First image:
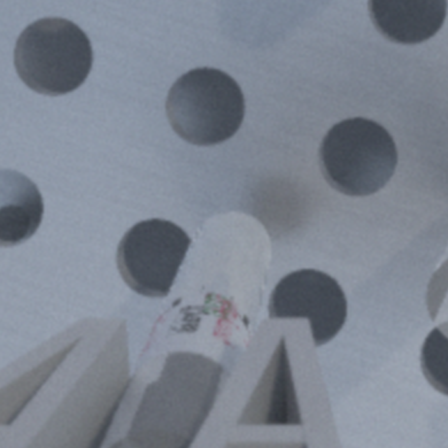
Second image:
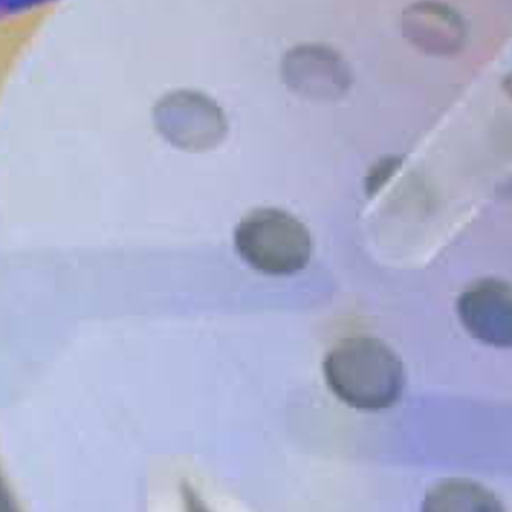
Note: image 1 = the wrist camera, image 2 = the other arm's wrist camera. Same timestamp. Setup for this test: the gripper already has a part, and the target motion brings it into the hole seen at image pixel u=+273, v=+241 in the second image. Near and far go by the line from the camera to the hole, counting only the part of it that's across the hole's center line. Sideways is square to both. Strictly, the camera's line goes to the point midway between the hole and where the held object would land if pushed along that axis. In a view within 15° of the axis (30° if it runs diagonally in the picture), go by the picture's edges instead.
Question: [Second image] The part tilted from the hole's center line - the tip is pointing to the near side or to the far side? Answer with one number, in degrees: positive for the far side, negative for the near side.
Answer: 3
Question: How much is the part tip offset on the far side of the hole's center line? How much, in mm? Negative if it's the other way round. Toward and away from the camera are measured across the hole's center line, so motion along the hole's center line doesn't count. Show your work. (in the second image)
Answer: The second image: tip at x=394, y=236, hole at x=273, y=241
The first image: tip at x=231, y=249, hole at x=155, y=258
Let g be the gap along the axis, d the offset away from the second image's camera, and s the offset to the right in the second image
s ≈ 11.8 mm
In the second image it looks 5.3 mm out along the axis: 0.59 g + 0.81 d - 0.03 s = 5.3
In the first image it looks 4.3 mm across the axis (down is positive): -0.94 d + 0.34 s = 4.3
Solving: g = 10.0 mm, d = -0.3 mm
Final answer: -0.3
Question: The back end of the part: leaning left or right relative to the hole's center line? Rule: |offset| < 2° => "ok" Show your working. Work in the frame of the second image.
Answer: Tip at x=394, y=236
20 mm back along its center line: x=474, y=149
If it were straight, that would be at x=445, y=125
The difference has a component of 36.0 px right
At about 10.27 px/mm, that's 36.0 / 10.27 = 3.5 mm
Its back end leans asin(3.5 / 20) = 10° that way, so its tip points left
Final answer: right
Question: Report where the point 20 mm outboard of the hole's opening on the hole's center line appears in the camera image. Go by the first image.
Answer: x=94, y=307
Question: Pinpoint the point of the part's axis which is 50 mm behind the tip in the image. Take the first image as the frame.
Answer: x=181, y=403
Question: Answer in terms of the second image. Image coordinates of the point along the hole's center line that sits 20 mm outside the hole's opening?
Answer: x=313, y=135
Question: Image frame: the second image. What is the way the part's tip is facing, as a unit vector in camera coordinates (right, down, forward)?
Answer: [-0.27, 0.56, 0.78]
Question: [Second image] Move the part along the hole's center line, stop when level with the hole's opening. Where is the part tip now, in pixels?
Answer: x=370, y=287
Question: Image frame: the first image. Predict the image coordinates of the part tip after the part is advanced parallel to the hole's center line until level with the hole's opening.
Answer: x=254, y=227
